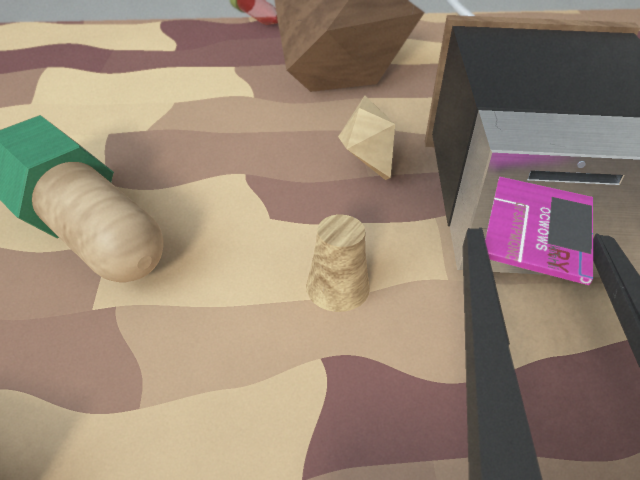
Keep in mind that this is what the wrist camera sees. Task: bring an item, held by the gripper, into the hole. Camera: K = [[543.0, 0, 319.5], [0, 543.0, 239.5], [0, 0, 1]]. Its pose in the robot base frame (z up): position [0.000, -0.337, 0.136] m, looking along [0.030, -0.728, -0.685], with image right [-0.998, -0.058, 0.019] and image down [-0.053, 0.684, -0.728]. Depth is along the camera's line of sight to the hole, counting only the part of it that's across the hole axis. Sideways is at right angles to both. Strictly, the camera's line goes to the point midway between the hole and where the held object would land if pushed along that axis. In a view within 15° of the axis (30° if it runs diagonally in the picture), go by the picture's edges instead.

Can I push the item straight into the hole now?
No. Tilt the item's rear end 14 degrees right and 11 degrees away from the camera, pivoting on its leading end. Move the item 8.2 mm right and 5.4 mm away from the camera. Then slide it straight in.

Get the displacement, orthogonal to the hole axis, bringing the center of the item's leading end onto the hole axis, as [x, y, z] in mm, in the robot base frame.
[-9.8, 0.0, 0.2]

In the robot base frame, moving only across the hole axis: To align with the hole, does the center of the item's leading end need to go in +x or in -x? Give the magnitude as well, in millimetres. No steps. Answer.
-x, 9.8 mm

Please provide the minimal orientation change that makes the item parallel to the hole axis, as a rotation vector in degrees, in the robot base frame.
[-1, 0, 17]
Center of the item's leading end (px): (544, 189)
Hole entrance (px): (575, 177)
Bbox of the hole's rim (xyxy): [528, 171, 623, 184]
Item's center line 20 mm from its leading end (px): (539, 235)
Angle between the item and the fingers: 17 degrees
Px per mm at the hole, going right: 4.0
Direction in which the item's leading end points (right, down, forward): [0.35, -0.63, 0.70]
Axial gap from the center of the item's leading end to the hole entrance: 5.8 mm
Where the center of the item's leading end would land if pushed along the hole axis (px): (539, 176)
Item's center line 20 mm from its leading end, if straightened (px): (564, 240)
